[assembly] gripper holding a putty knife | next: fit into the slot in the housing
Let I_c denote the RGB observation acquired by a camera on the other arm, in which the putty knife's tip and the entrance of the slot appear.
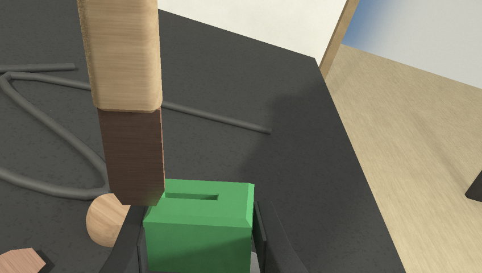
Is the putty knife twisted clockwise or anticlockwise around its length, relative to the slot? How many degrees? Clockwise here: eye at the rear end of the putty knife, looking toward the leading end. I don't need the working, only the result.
Anticlockwise, 5°
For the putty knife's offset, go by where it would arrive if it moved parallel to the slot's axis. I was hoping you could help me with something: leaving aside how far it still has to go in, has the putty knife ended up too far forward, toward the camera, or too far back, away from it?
forward
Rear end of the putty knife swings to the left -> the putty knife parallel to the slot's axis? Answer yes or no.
Yes
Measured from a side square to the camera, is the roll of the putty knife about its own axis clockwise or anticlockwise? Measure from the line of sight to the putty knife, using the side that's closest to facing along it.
Clockwise
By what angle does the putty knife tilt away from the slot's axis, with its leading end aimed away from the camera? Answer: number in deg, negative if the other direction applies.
5
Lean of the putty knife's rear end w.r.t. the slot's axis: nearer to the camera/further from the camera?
Nearer
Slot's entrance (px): [190, 195]
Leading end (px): [139, 204]
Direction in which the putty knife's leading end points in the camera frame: [-0.06, 0.83, 0.56]
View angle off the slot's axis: 53°
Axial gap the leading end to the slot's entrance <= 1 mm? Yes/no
Yes
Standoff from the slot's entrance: 0.9 mm
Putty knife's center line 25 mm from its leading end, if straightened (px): [131, 145]
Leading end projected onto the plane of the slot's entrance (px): [139, 206]
